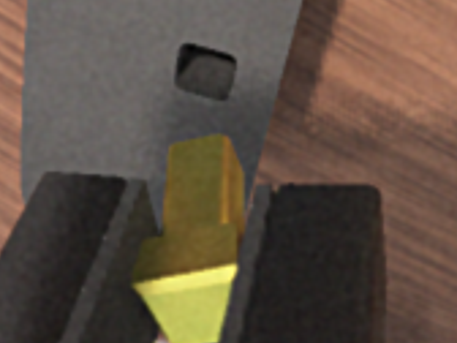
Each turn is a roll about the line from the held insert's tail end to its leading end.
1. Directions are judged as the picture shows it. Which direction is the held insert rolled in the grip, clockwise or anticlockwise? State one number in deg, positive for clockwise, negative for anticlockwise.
-9
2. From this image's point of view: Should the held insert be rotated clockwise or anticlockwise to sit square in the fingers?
clockwise
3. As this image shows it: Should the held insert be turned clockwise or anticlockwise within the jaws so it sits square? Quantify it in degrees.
clockwise, 9°
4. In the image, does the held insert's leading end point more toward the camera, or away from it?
away
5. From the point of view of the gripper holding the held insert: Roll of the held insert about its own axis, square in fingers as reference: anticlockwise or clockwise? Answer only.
anticlockwise
